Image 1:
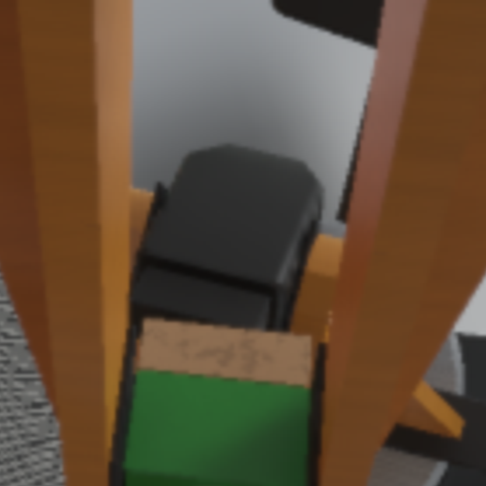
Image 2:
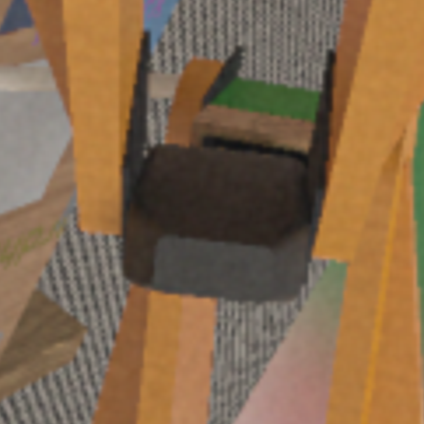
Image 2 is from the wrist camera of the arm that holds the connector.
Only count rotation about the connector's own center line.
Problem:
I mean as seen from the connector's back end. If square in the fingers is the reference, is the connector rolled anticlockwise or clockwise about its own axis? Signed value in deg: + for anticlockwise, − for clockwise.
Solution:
0

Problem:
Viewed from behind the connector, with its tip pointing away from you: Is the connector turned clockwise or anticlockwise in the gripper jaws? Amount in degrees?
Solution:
0°
